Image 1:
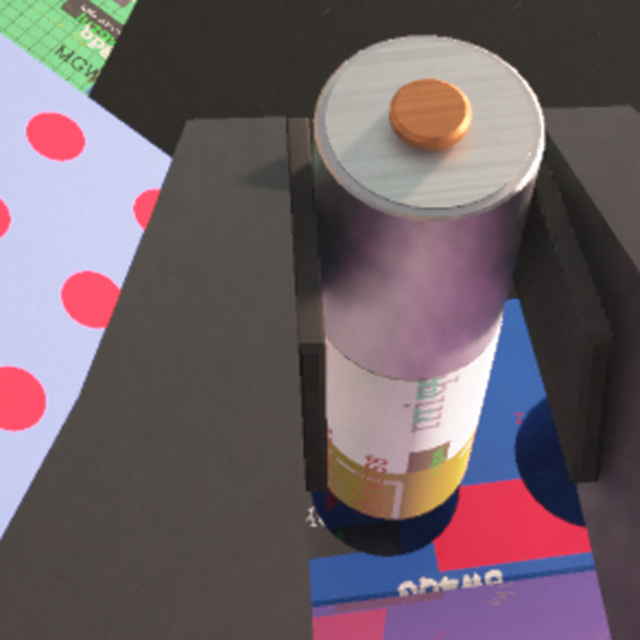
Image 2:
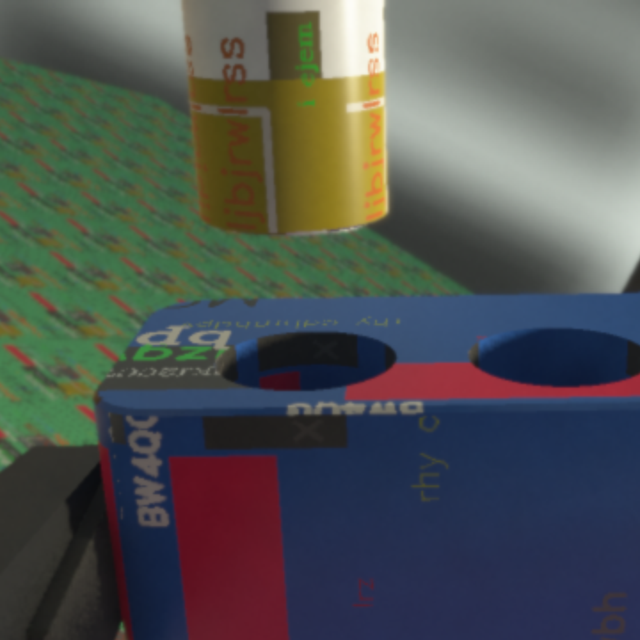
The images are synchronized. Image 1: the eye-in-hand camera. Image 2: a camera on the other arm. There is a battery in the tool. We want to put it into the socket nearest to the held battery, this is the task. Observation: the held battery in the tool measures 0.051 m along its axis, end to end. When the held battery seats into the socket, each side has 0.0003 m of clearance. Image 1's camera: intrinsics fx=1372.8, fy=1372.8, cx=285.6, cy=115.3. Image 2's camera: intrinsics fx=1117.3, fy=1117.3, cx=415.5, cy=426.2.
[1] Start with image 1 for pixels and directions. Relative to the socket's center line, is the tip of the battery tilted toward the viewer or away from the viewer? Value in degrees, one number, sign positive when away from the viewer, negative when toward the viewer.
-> 0
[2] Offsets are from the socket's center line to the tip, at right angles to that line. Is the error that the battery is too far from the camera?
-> No
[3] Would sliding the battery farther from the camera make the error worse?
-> No
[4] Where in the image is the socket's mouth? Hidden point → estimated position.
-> (384, 481)
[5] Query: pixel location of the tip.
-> (390, 443)
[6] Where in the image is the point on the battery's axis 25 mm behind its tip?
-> (406, 313)
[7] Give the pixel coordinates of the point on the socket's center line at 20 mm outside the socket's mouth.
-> (394, 395)
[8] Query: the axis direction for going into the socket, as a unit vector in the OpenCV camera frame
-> [0.01, 0.59, 0.81]
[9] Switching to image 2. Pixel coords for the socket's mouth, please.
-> (306, 359)
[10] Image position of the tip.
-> (294, 217)
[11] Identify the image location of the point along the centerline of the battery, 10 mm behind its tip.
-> (287, 81)
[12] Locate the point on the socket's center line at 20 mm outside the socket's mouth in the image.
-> (292, 106)
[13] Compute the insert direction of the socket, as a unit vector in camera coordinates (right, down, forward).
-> [0.01, 0.92, 0.39]
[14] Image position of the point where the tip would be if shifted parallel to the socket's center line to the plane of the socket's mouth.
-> (302, 363)
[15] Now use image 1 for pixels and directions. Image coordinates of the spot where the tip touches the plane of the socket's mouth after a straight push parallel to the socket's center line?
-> (384, 491)
